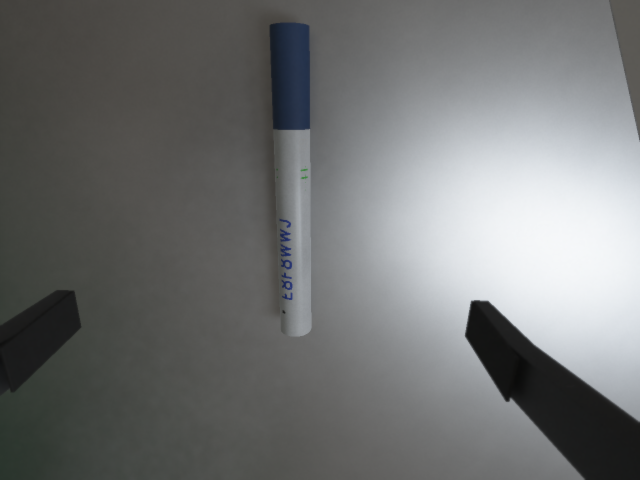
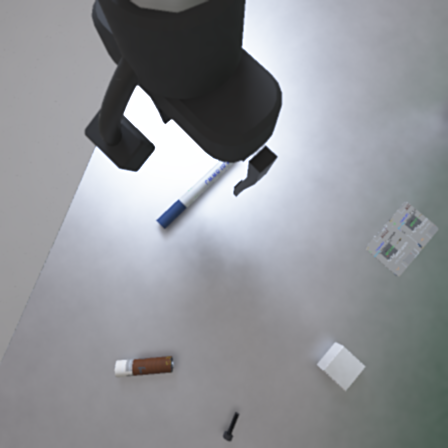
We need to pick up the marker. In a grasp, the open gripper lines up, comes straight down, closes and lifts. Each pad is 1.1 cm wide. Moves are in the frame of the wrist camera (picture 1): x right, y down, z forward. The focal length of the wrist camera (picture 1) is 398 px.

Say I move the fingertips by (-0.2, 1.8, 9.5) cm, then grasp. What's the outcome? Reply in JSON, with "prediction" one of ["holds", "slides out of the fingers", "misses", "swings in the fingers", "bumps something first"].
{"prediction": "holds"}
